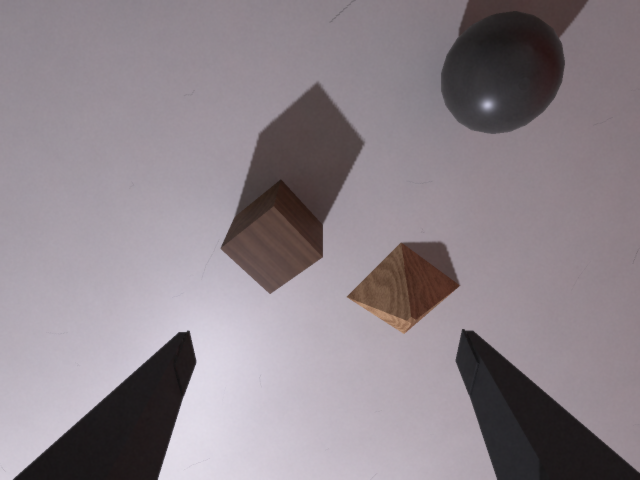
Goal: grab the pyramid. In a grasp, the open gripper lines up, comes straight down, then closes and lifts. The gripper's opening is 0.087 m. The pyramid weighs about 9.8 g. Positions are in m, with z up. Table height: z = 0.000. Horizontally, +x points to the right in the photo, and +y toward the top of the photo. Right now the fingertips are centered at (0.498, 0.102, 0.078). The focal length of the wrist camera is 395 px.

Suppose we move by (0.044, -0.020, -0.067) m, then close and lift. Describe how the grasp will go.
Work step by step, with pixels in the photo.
Open fingertips: (324, 280) and (498, 279)
Their height above the table: 0.011 m
Way in: clear.
The fingers overlap it by 0.006 m from their tips.
They meet a corner or a slope.
That's too steep for friction to hold.
Answer: It slips out of the fingers as they lift.

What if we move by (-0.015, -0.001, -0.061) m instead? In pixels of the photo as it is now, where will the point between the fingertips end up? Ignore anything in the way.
(293, 252)

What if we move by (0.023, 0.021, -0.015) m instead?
(394, 267)

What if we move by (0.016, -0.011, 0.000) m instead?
(373, 370)

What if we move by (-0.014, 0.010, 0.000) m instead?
(281, 321)
